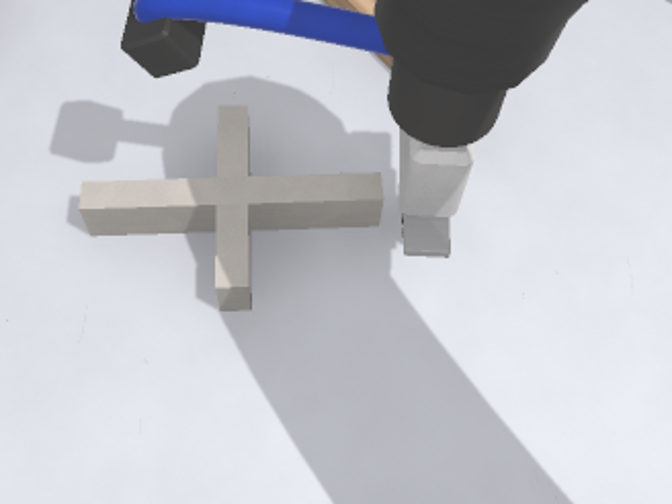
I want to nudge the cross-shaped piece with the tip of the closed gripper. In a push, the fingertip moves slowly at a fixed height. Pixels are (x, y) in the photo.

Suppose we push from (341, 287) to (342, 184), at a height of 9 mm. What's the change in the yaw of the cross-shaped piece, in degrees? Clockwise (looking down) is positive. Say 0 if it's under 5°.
-22
